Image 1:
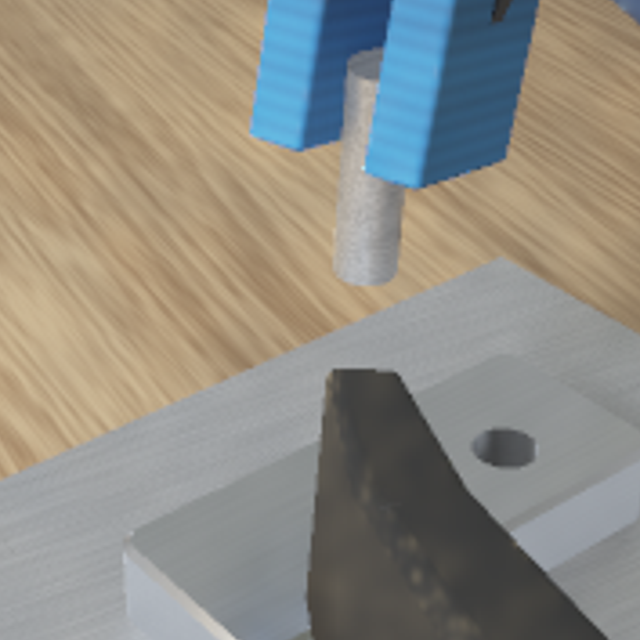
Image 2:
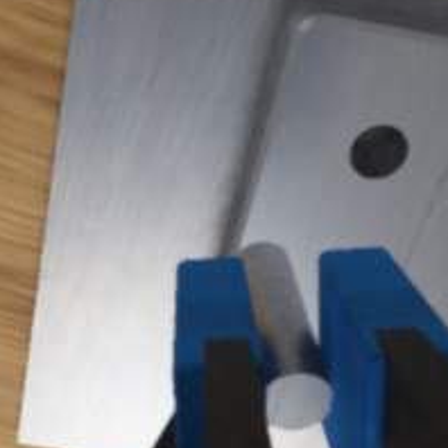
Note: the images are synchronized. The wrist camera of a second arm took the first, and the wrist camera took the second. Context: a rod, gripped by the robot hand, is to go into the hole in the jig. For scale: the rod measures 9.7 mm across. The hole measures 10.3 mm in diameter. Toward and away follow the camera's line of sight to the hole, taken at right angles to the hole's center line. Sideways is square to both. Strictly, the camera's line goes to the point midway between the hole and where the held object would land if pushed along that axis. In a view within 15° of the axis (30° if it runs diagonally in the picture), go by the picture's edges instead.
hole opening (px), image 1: (505, 448)
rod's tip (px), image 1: (365, 267)
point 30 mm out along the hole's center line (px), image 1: (524, 282)
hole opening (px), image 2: (378, 152)
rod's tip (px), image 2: (260, 268)
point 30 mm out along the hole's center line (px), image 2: (417, 232)
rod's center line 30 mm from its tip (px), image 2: (291, 387)
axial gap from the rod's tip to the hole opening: 27 mm
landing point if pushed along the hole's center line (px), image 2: (248, 193)
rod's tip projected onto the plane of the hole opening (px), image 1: (358, 414)

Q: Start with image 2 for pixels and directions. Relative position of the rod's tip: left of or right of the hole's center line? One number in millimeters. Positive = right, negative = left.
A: -24

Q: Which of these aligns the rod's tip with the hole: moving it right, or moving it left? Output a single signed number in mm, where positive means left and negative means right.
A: -24

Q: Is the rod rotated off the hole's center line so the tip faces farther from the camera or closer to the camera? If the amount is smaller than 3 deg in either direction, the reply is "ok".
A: ok

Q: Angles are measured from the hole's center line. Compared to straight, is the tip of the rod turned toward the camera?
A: Yes

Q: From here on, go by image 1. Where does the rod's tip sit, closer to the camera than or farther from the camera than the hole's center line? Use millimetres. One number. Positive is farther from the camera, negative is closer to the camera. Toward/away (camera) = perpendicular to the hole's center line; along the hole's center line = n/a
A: 6

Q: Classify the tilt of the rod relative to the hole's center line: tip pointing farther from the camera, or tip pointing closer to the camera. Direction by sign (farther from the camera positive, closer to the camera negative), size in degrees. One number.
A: 2.6

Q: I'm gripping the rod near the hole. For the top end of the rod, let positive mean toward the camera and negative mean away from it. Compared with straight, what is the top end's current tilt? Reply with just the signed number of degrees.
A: 2.6
